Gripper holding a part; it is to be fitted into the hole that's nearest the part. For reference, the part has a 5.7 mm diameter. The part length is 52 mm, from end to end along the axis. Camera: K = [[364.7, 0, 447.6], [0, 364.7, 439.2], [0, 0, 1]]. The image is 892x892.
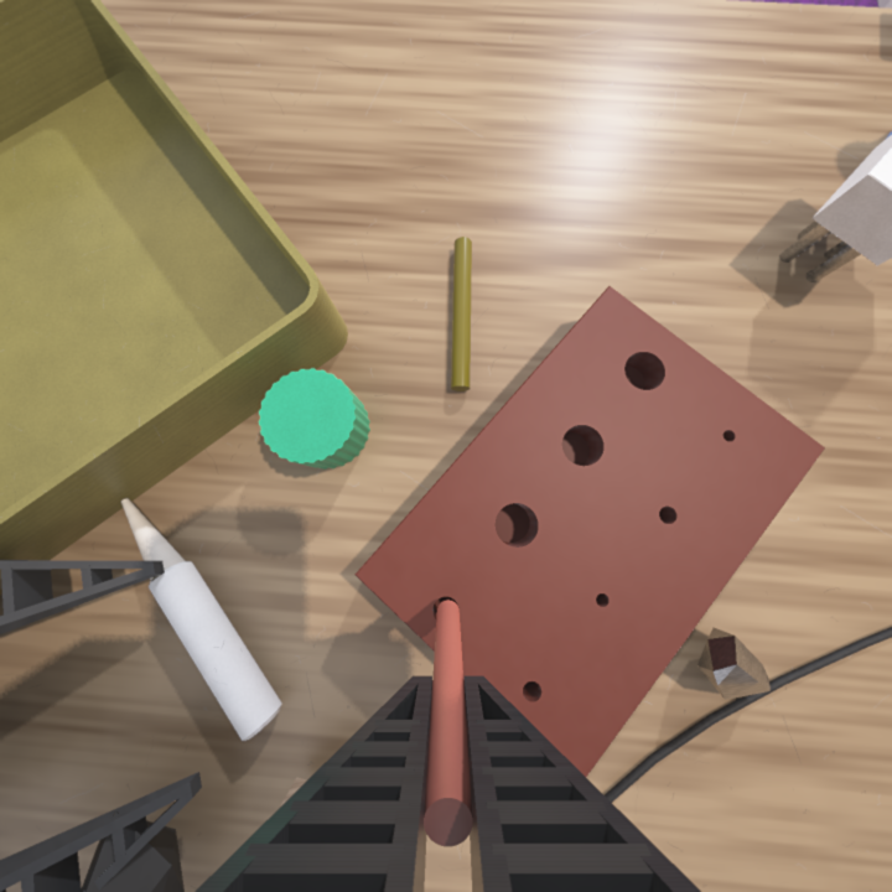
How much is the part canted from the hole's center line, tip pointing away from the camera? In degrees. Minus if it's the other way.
-9
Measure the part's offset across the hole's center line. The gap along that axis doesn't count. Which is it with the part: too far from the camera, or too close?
Too close to the camera, 1.2 mm.
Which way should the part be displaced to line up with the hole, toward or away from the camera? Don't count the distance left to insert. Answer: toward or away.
away
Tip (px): (448, 611)
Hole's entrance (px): (445, 610)
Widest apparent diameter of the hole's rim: 28 px
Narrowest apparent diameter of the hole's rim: 26 px
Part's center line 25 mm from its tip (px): (448, 673)
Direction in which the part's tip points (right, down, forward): [0.00, 0.00, 1.00]
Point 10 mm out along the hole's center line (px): (445, 622)
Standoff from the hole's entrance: 5.3 mm
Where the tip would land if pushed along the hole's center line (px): (448, 605)
